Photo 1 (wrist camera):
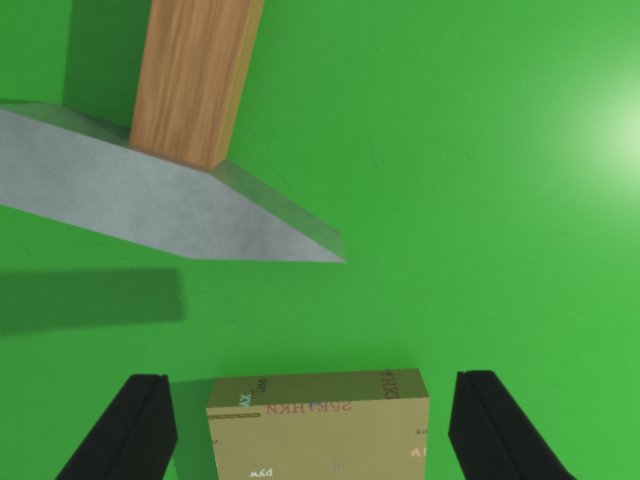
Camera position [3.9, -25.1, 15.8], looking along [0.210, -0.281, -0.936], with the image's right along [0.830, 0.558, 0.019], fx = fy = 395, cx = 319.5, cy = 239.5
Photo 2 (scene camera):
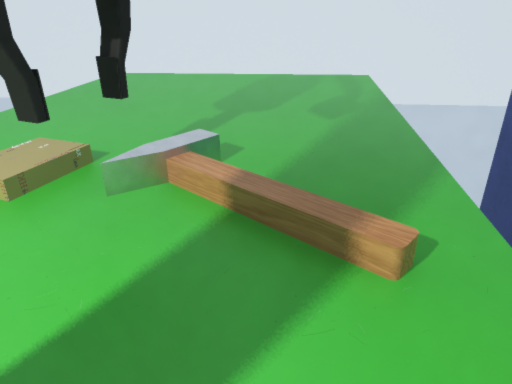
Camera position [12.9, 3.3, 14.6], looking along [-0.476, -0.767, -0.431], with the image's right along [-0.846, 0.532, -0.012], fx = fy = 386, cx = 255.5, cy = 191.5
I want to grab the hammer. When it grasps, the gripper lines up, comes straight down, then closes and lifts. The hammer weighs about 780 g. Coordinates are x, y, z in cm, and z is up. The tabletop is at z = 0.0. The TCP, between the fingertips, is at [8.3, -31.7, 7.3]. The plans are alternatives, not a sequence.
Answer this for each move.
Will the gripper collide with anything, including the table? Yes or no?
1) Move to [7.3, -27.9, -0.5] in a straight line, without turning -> Yes
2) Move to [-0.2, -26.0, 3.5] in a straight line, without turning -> No
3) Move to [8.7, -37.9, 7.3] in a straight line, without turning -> No
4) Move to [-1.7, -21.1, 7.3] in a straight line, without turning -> No
